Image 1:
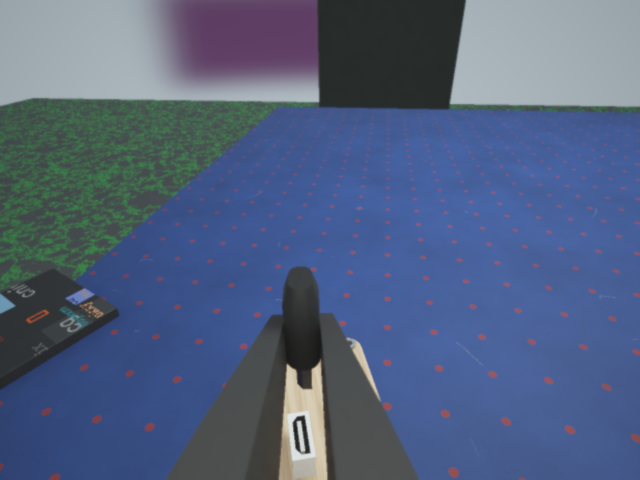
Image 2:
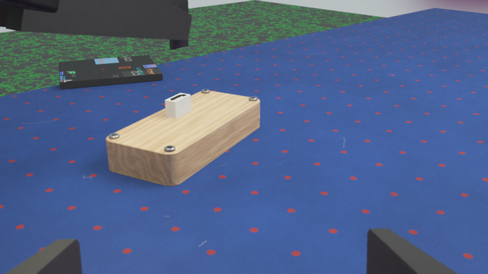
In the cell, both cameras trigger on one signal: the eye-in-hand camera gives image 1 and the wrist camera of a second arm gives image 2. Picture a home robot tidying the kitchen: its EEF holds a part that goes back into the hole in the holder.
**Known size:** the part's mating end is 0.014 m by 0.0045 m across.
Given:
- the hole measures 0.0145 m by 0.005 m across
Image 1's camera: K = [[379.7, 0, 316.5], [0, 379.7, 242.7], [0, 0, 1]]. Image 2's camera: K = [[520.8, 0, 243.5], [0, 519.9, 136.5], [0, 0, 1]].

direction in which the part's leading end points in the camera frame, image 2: [0.00, 0.93, 0.38]
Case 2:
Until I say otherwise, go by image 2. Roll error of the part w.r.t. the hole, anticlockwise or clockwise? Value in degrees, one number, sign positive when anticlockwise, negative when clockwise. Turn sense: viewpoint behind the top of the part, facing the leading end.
-8
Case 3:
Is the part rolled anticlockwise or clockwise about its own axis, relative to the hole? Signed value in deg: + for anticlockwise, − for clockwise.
-8
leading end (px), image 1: x=304, y=370
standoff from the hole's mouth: 32.6 mm
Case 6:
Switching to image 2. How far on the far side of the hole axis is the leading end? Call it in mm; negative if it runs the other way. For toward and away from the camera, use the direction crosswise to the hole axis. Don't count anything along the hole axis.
-1.6
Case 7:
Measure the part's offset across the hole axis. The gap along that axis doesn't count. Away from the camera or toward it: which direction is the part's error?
Toward the camera.
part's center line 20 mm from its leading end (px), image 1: x=302, y=322
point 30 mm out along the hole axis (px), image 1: x=297, y=377
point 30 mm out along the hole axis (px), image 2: x=175, y=51
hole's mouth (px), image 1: x=300, y=434
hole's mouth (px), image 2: x=177, y=97
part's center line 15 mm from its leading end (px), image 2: x=177, y=22
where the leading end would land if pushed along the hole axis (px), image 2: x=180, y=97
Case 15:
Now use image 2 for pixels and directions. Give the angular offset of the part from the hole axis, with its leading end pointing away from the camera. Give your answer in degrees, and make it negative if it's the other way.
0
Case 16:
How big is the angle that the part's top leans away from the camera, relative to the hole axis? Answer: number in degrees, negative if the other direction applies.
0
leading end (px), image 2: x=178, y=47
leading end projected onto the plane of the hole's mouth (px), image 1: x=307, y=433
